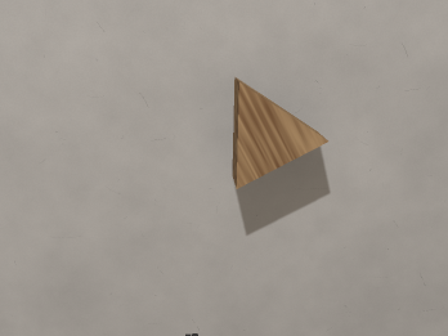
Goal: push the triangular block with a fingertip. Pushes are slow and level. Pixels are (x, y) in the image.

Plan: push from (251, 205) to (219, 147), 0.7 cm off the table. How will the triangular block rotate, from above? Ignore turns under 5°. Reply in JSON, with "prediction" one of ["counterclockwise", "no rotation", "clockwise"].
{"prediction": "clockwise"}
